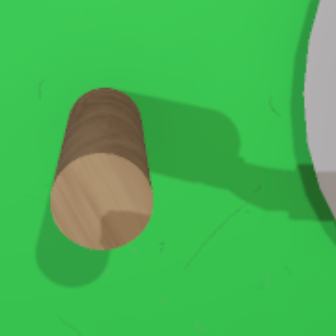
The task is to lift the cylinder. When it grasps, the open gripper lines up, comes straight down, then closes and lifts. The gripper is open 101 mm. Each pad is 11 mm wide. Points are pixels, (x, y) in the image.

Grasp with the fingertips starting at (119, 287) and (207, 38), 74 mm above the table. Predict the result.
It slips out as the fingers close.
